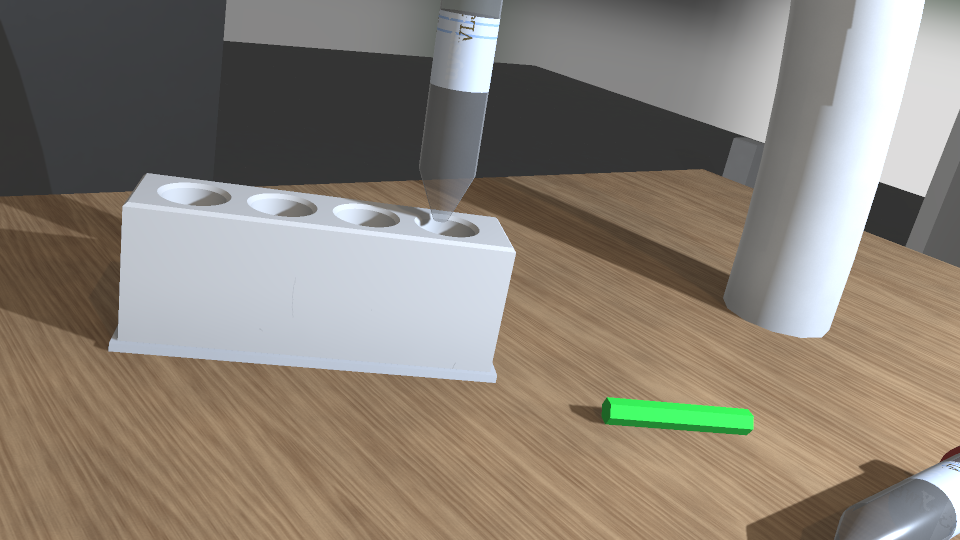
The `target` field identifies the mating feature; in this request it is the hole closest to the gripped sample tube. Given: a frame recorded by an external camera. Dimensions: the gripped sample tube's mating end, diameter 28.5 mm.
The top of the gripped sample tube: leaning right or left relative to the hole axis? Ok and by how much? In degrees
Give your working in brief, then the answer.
Tip at (440,220)
50 mm back along its center line: (454,122)
If it were straight, that would be at (457,123)
The difference has a component of 3.4 px left
At about 2.06 px/mm, that's 3.4 / 2.06 = 1.7 mm
Its top leans asin(1.7 / 50) = 2° that way, so its tip points right
Final answer: 2° left
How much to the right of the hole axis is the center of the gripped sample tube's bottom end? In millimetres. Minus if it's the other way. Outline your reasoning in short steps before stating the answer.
Tip at (440,220), hole at (447,225)
Gap along the axis ≈ 0.3 mm
Pushed straight in, it lands at (440,220)
Its miss has a component of 7.7 px left
Scale that way ≈ 1.98 px/mm
Offset = 7.7 / 1.98 = 3.9 mm
Final answer: -3.9
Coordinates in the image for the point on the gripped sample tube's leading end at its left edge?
(433,219)
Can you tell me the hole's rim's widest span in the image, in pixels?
58
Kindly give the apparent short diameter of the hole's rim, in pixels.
18
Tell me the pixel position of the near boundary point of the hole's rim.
(445,234)
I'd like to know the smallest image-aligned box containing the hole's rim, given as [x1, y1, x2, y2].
[418, 214, 475, 235]
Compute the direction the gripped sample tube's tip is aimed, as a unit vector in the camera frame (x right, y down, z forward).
[-0.15, 0.93, 0.34]
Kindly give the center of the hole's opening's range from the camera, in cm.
42.5 cm
